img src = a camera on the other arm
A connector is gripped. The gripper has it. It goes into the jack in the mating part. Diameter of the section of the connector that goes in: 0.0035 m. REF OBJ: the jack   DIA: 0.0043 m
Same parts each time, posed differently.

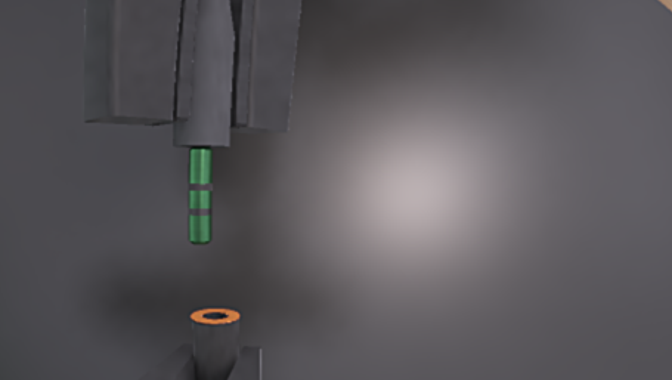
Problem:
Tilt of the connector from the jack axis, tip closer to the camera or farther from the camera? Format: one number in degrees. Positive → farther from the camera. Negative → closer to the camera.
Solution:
0
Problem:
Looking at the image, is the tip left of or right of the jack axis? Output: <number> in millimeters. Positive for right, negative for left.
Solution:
-2
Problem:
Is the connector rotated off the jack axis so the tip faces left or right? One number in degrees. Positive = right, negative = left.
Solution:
0
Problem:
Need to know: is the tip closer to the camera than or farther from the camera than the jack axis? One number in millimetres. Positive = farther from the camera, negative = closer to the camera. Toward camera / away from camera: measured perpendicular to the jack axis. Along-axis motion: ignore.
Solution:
-3

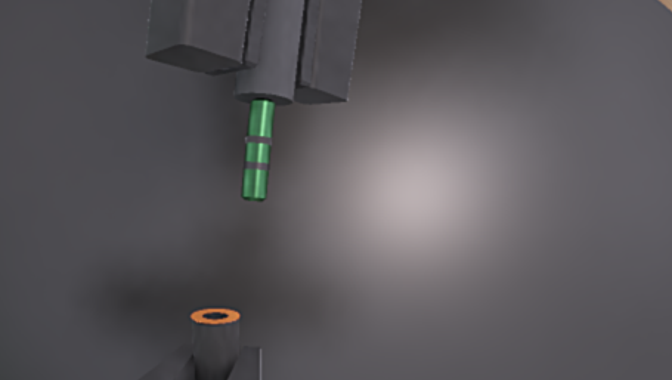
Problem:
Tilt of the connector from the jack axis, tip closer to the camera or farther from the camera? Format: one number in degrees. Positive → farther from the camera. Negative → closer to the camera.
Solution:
-3
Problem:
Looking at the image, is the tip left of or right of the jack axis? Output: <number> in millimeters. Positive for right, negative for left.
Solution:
6
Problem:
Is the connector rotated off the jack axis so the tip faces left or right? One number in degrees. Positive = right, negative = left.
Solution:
-4
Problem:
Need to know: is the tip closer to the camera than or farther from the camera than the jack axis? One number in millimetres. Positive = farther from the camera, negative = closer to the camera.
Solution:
-7

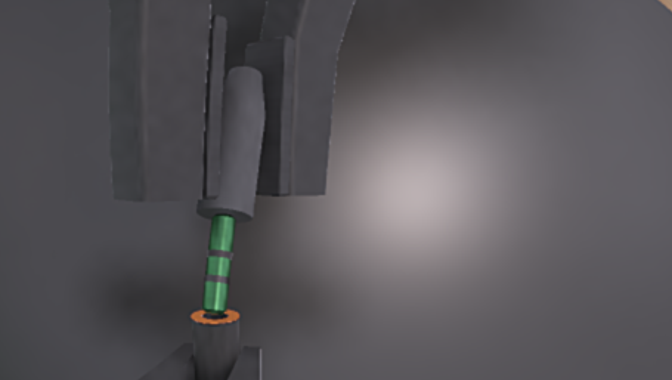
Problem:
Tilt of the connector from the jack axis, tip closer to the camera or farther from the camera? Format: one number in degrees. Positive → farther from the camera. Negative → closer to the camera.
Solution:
-19
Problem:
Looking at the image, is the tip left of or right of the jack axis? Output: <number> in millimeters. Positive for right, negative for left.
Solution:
0
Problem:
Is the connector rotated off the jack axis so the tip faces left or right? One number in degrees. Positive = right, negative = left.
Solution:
-7
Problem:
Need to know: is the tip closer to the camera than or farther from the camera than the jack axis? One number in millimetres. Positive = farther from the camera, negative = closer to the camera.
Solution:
-8

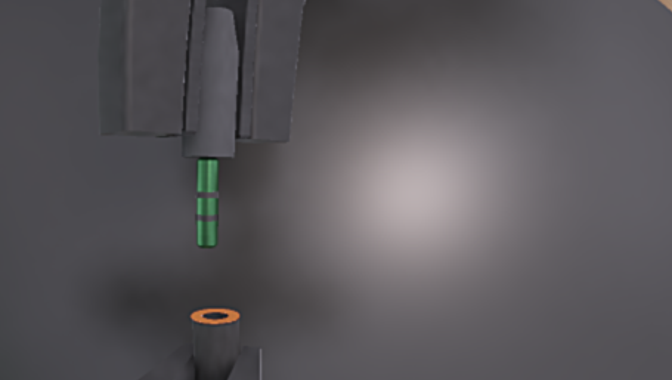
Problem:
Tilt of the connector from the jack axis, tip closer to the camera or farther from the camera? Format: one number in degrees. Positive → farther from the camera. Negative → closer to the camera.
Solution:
0
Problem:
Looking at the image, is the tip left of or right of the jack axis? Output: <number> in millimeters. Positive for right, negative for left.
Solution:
-1
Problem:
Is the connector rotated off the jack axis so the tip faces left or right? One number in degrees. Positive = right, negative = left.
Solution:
0
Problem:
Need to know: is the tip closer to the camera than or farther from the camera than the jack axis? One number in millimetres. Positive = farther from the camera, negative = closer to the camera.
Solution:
3

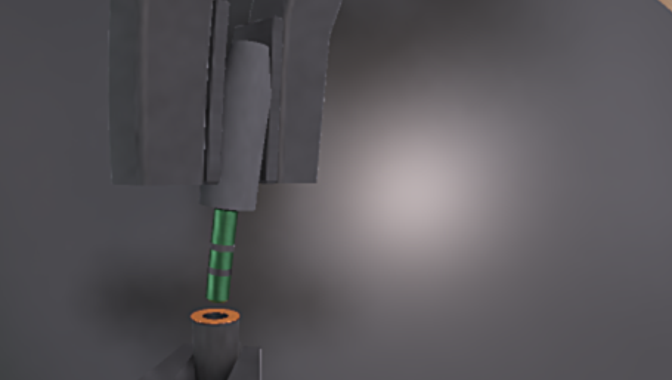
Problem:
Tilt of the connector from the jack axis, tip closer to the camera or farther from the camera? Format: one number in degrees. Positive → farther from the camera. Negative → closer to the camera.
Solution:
2
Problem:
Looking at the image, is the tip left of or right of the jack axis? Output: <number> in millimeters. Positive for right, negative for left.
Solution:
0
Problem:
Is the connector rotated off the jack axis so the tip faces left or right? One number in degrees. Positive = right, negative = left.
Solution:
-6
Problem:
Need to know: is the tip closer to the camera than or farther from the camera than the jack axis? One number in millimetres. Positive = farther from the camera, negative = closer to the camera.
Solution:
-4

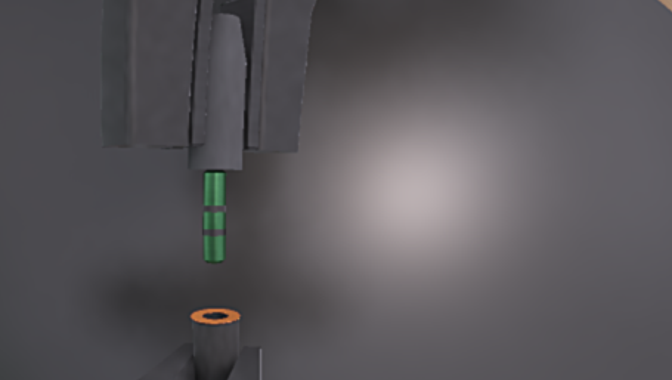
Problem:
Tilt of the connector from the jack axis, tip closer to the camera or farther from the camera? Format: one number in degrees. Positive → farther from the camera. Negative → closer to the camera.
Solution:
0
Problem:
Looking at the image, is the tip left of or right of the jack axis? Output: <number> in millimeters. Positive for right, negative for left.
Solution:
0
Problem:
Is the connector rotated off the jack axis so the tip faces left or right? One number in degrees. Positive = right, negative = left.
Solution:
0
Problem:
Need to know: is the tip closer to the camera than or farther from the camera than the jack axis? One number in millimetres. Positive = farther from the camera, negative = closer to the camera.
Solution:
0

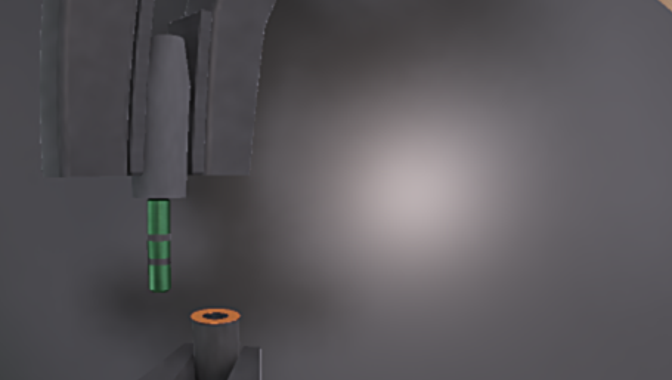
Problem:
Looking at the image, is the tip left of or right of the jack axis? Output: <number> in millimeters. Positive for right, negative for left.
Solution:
-8
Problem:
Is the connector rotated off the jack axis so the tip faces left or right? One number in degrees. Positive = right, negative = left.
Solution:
0
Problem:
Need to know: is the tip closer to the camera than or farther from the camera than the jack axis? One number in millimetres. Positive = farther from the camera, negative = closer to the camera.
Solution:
-1

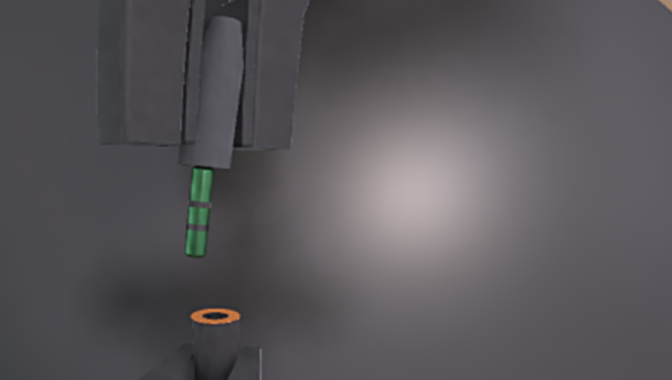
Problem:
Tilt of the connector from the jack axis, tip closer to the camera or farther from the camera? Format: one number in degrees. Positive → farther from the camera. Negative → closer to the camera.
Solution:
-1
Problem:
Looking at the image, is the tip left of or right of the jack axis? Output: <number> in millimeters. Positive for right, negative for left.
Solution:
-3
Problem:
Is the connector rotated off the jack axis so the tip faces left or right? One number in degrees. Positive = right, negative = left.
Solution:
-5
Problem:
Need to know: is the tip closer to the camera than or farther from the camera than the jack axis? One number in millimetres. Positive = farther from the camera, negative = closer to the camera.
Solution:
2
